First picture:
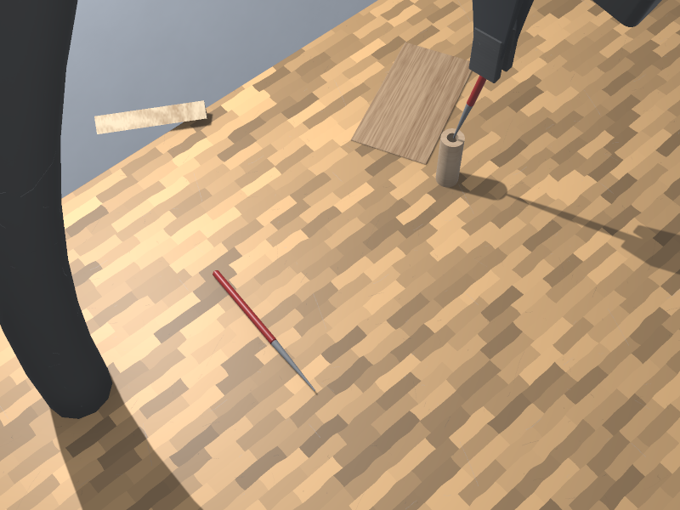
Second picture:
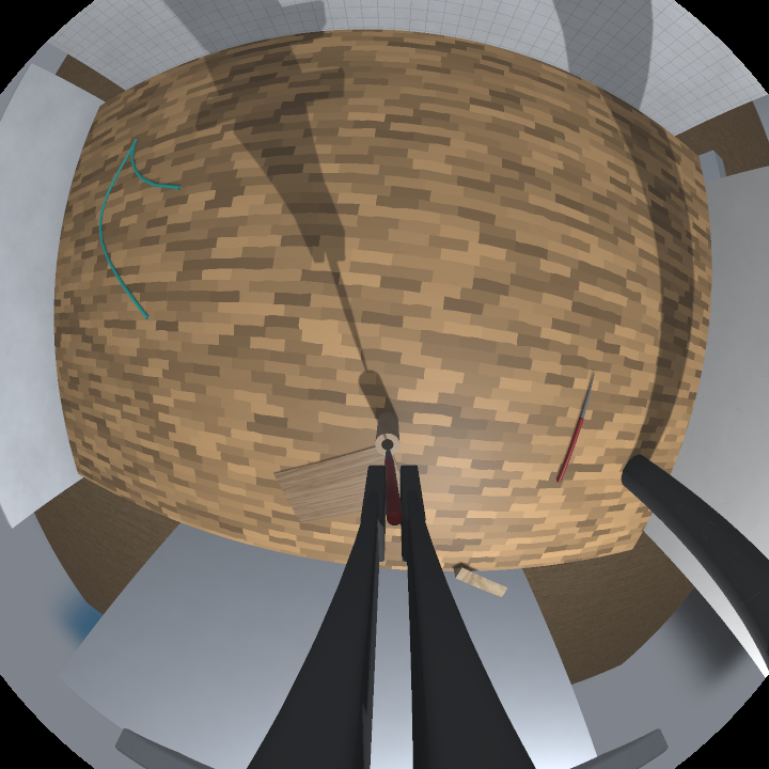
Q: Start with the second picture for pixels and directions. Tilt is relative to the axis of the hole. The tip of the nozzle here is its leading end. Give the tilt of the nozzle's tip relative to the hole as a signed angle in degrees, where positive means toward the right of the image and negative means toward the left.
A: -2°
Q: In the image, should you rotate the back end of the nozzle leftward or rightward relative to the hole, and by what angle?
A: Leftward, 2°
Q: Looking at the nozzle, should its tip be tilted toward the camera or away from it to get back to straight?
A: toward
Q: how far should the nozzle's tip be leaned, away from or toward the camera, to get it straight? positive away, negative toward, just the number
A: -13°
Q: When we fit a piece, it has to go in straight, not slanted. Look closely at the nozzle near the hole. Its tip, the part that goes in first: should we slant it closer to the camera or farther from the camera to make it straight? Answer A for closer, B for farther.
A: A
